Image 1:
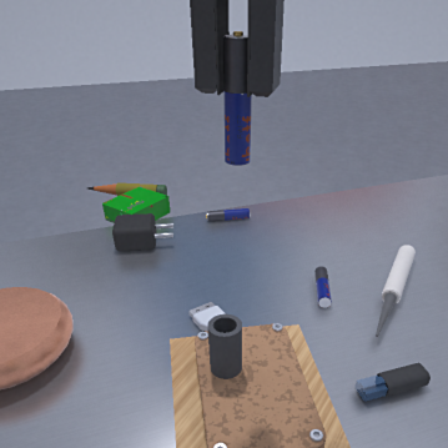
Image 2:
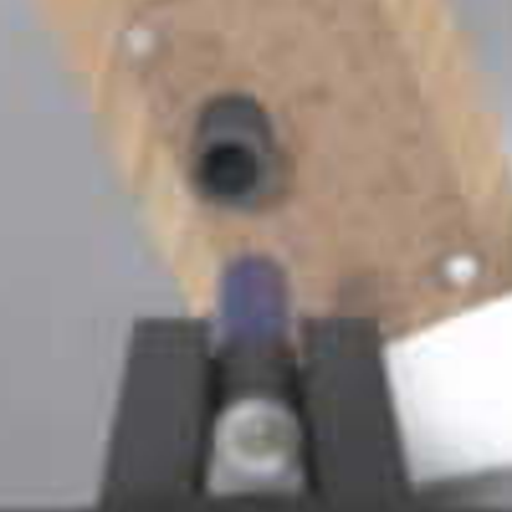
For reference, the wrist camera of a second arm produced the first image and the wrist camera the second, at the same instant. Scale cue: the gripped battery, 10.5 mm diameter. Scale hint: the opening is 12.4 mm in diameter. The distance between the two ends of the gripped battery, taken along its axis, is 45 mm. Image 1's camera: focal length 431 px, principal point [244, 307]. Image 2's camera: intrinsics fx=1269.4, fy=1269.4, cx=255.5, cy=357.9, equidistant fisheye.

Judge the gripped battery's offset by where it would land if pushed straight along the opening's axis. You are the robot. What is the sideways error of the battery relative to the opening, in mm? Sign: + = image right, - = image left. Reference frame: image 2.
+5 mm

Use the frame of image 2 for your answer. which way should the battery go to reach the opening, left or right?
left

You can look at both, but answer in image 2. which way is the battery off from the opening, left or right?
right

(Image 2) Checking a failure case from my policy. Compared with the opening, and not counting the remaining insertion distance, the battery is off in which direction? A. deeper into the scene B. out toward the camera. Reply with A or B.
B
